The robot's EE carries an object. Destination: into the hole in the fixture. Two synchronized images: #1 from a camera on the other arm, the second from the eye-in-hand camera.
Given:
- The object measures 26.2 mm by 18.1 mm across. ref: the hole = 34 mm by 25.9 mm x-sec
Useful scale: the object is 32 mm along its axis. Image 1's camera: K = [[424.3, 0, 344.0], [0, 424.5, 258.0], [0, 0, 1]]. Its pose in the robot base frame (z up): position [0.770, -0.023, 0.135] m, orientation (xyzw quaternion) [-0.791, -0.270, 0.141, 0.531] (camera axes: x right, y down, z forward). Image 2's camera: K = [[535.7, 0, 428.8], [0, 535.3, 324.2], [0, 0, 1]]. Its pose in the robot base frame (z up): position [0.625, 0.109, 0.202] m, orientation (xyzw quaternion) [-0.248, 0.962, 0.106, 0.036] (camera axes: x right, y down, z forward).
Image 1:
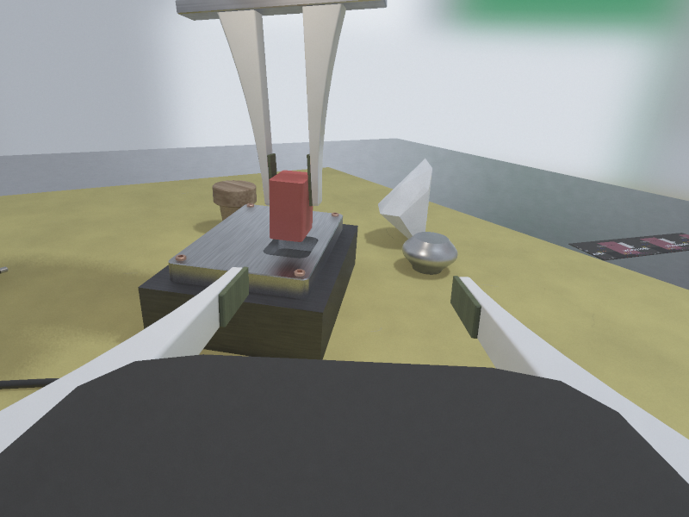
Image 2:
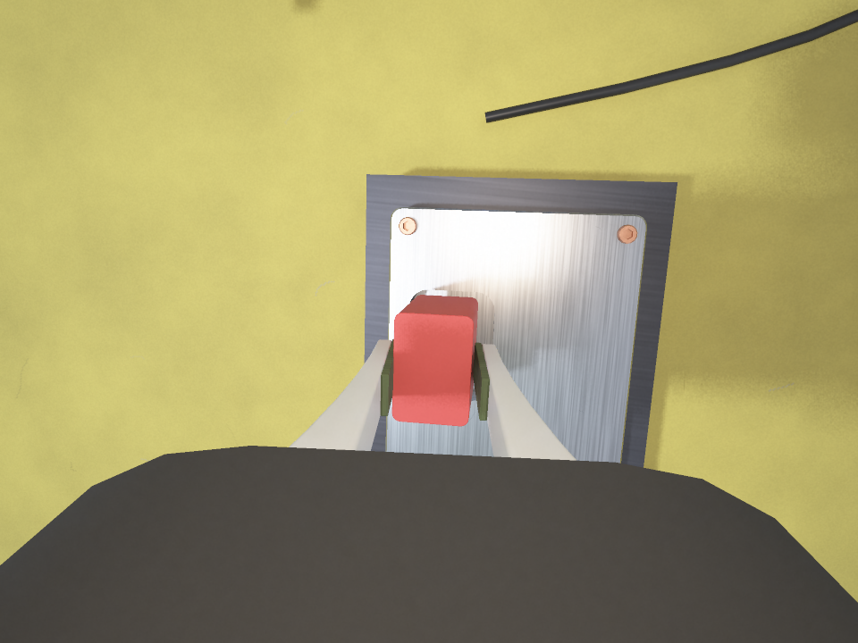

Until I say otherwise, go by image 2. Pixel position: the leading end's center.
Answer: (444, 341)
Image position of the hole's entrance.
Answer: (449, 346)
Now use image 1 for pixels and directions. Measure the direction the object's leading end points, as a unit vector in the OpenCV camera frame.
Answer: [-0.06, 0.92, 0.40]
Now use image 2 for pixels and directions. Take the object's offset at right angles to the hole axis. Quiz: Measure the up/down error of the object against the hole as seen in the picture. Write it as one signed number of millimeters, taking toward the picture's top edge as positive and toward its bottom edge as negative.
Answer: +3.6 mm
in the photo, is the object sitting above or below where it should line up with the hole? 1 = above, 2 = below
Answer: 1
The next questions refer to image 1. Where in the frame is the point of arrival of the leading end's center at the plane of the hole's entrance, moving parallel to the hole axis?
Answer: (291, 247)
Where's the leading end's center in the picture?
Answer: (291, 232)
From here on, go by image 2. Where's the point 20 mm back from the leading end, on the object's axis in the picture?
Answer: (437, 358)
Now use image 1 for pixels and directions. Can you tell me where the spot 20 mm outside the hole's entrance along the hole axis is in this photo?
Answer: (292, 211)
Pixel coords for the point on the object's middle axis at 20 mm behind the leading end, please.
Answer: (292, 197)
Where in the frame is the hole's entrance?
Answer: (291, 245)
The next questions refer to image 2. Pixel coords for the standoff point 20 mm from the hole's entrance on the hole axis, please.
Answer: (443, 362)
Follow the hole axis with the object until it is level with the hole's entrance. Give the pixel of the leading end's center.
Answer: (447, 334)
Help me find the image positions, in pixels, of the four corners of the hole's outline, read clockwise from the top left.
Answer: (409, 288), (495, 293), (489, 402), (406, 396)
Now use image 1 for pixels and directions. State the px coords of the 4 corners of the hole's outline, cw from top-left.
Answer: (278, 233), (320, 237), (306, 259), (260, 253)
